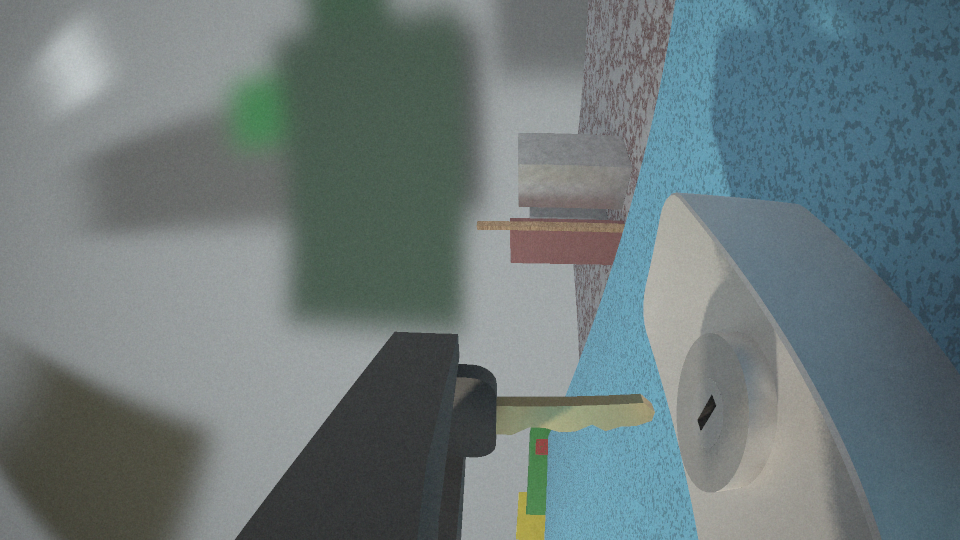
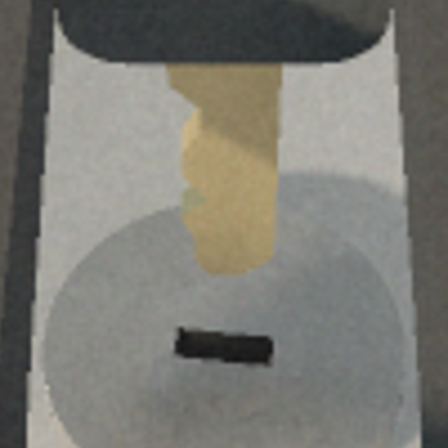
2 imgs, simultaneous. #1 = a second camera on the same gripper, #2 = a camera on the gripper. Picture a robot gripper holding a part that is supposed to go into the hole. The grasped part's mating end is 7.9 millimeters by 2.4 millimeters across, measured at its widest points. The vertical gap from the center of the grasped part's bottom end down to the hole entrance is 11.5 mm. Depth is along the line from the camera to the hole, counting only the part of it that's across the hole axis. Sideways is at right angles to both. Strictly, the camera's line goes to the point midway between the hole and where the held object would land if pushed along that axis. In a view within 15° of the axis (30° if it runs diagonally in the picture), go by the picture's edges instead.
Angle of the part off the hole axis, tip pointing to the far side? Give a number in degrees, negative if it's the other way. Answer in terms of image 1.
+2
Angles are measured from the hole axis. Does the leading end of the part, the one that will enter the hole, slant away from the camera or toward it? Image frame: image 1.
away
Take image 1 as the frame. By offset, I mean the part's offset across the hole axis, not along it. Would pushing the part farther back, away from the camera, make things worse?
Yes
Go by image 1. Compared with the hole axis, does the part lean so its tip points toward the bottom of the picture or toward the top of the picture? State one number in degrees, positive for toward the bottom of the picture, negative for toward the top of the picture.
-1
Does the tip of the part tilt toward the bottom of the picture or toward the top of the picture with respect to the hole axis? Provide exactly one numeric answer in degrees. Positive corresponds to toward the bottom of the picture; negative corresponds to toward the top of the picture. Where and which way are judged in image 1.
-1
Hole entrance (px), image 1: [706, 413]
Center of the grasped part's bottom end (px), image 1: [651, 412]
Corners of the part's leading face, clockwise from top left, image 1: [651, 403], [655, 412], [651, 420], [648, 411]
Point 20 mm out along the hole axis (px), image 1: [609, 419]
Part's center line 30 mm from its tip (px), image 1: [493, 415]
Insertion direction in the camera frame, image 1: [0.99, 0.02, -0.11]
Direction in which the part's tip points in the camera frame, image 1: [1.00, 0.01, -0.07]
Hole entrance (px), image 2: [223, 347]
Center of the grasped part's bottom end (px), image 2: [224, 263]
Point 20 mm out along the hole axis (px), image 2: [221, 218]
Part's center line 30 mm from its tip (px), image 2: [224, 38]
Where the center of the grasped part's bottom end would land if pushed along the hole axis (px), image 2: [225, 334]
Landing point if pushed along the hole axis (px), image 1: [704, 408]
